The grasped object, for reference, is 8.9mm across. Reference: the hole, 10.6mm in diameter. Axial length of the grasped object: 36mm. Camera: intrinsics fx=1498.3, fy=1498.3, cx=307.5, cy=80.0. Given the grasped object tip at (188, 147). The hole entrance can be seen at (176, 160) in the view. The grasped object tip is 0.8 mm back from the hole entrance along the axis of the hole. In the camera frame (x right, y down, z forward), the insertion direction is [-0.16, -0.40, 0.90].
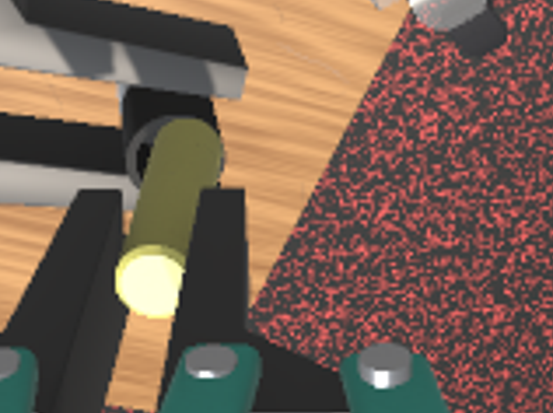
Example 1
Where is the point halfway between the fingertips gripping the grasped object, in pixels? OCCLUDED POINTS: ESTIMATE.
(165, 249)
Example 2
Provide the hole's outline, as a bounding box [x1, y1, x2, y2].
[135, 123, 215, 195]
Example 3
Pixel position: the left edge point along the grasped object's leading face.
(160, 150)
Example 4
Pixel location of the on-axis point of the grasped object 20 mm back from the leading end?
(171, 217)
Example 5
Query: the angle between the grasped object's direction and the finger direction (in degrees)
0 deg
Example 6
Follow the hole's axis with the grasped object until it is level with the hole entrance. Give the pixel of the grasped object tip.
(187, 144)
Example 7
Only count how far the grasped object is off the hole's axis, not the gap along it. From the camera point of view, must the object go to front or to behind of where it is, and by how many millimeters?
To behind, 1.9 mm
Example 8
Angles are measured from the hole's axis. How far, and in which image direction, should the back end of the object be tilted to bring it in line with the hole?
11° to the right
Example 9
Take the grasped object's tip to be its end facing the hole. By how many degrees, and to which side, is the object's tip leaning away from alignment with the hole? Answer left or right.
11 degrees, right
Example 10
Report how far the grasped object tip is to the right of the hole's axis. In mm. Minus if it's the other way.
1.9
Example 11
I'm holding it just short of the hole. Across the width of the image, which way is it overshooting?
To the right.
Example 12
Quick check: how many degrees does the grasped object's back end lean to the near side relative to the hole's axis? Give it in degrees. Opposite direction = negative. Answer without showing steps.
3
